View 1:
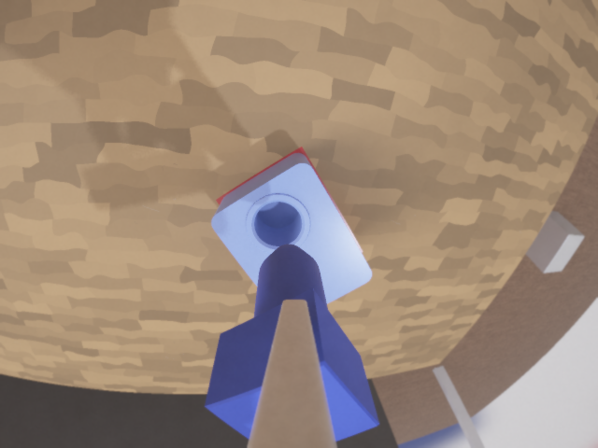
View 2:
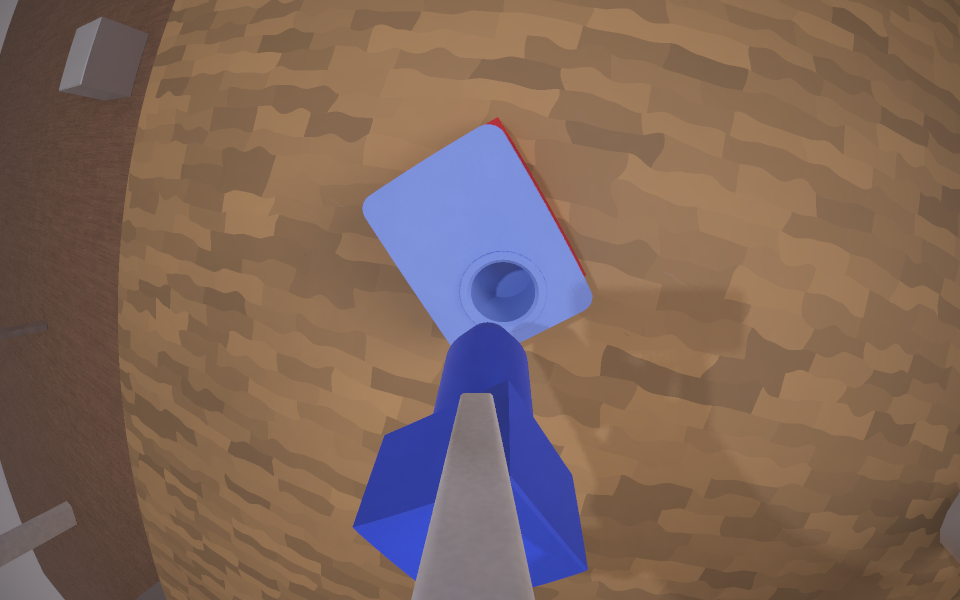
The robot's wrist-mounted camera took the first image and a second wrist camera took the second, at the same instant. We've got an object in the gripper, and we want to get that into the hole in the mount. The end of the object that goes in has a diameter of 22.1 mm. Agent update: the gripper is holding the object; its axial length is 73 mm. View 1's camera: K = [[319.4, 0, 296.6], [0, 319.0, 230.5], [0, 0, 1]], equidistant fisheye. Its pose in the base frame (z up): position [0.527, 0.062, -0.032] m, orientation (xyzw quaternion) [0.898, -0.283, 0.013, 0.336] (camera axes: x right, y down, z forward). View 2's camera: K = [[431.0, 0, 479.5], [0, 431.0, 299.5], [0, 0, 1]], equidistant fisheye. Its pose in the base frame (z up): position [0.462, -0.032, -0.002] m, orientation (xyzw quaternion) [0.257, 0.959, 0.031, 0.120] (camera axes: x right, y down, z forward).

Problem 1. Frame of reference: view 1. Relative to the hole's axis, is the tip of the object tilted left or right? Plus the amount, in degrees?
right, 1 degree
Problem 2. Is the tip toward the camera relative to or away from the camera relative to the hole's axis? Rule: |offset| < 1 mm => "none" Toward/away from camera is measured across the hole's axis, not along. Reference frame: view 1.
none
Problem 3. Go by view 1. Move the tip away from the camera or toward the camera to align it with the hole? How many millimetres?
0 mm
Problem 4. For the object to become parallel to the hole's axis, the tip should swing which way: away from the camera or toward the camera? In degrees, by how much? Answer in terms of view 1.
away, 1 degree
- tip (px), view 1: (288, 259)
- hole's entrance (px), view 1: (278, 225)
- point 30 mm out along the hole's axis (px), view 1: (278, 251)
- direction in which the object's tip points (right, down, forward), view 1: [-0.04, -0.39, 0.92]
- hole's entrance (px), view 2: (502, 294)
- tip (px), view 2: (487, 342)
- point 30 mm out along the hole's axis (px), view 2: (501, 329)
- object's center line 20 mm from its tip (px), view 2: (485, 378)
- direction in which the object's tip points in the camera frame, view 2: [0.04, -0.37, 0.93]
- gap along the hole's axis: 38 mm
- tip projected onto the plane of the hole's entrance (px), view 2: (492, 295)
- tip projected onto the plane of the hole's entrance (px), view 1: (285, 224)
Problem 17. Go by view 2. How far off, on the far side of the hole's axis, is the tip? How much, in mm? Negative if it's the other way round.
1
